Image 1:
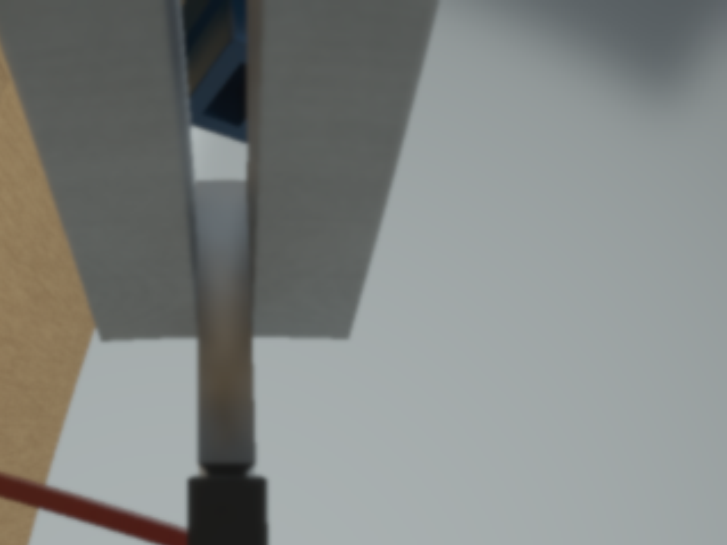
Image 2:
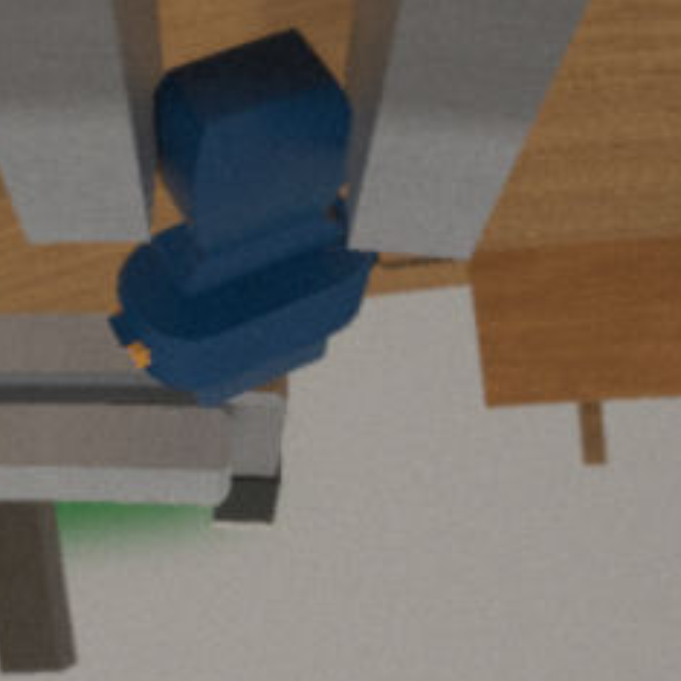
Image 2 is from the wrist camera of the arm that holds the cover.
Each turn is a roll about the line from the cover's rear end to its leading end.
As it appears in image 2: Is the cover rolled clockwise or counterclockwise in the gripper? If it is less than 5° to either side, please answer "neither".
counterclockwise

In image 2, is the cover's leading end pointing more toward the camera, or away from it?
away
